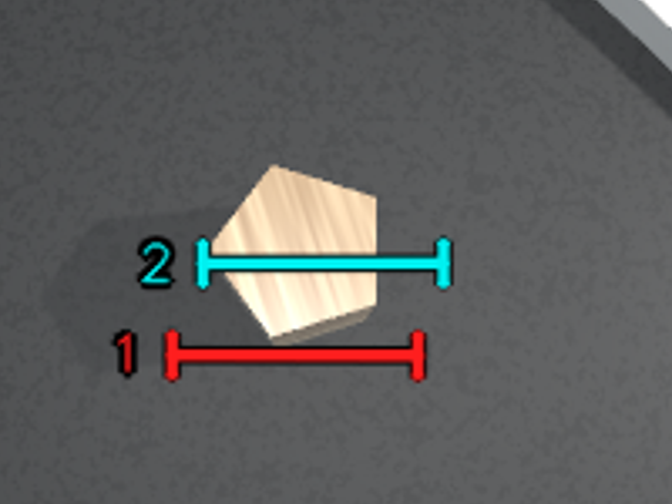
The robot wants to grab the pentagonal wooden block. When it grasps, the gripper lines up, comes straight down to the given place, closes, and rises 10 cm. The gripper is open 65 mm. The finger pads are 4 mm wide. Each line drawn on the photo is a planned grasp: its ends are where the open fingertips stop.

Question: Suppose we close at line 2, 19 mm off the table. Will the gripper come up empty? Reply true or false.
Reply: false
